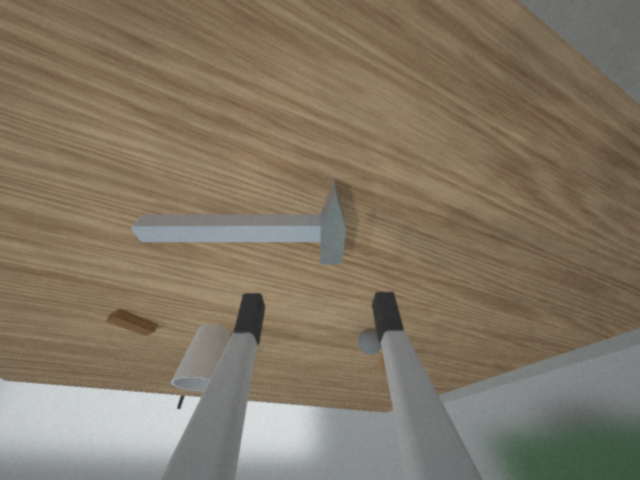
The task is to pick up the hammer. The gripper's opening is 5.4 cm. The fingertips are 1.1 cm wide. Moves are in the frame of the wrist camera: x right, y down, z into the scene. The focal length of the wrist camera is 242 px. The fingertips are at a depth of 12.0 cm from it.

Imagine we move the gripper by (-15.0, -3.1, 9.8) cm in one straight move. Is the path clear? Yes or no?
Yes

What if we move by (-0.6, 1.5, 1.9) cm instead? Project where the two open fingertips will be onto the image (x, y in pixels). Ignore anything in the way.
(261, 318) and (355, 317)

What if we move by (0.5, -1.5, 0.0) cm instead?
(274, 269) and (383, 268)

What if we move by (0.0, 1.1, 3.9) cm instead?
(277, 302) and (360, 301)
